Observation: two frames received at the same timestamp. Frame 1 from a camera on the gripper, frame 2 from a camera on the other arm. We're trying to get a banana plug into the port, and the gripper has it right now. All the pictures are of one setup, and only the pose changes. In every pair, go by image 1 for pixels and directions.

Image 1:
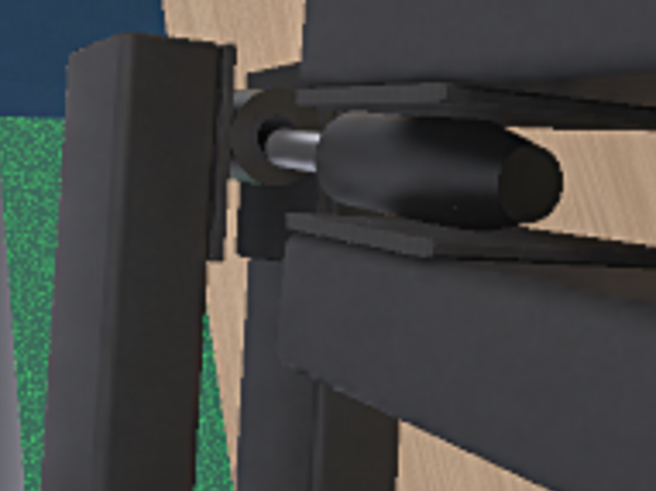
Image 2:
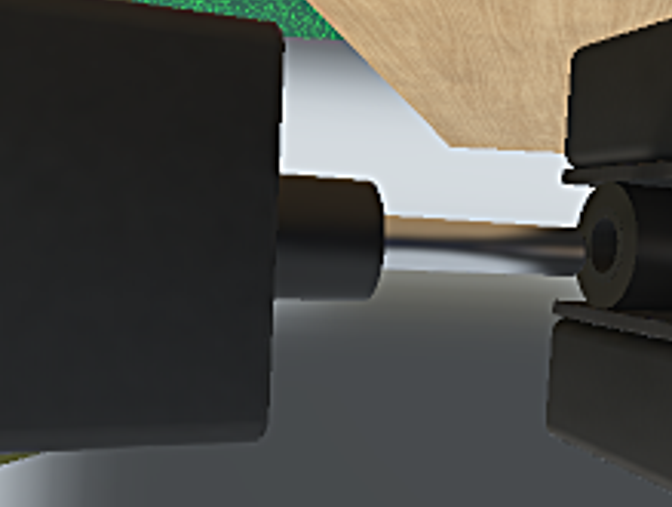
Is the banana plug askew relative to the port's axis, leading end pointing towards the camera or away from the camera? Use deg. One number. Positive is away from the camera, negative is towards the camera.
1

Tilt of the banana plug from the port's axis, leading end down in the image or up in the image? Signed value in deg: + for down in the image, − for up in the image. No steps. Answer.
-2

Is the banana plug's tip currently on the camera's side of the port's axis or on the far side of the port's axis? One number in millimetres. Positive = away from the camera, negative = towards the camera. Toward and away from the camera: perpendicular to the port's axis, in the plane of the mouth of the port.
-0.8
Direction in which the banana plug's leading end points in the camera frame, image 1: [-0.42, -0.08, 0.90]

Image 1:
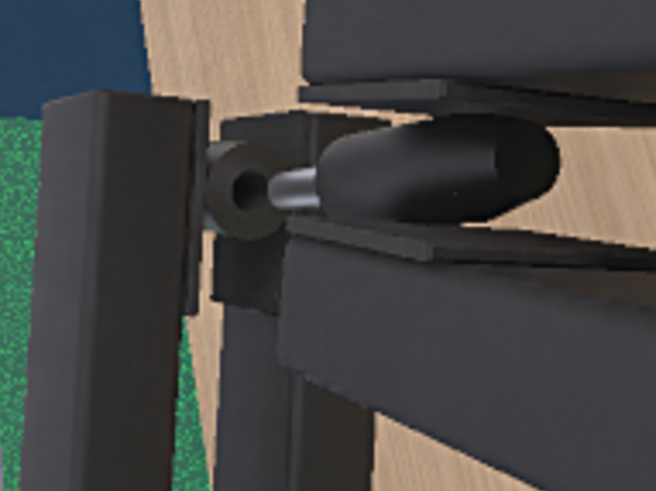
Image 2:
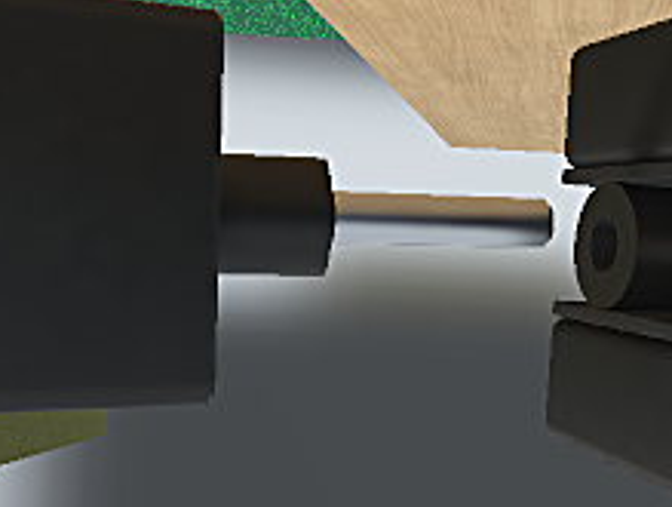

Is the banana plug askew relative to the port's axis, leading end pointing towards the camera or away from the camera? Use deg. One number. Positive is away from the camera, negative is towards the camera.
3

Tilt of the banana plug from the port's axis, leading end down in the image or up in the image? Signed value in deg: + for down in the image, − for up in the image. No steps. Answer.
6

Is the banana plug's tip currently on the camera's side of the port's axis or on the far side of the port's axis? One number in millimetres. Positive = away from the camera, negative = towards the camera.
1.4
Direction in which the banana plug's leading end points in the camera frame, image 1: [-0.41, 0.06, 0.91]

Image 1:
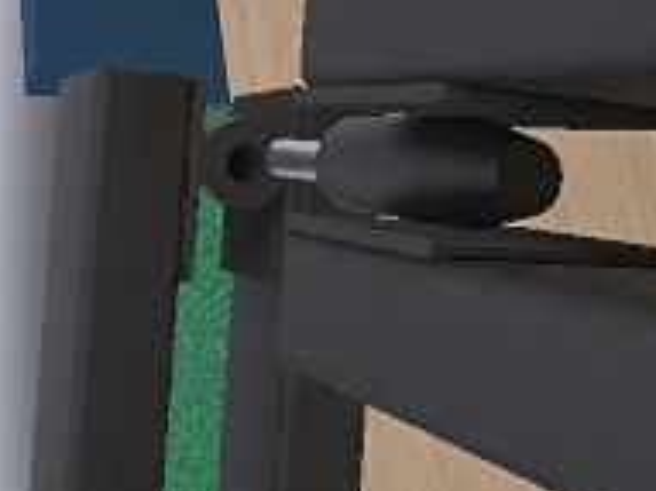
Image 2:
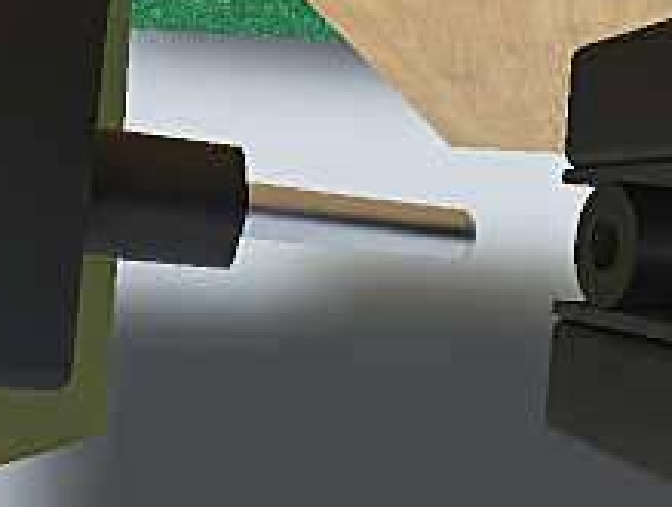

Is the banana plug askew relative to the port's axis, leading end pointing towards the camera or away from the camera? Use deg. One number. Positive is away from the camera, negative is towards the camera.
-2

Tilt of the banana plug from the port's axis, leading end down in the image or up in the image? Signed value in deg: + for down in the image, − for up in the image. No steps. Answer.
1
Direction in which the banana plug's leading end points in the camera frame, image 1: [-0.42, -0.04, 0.91]
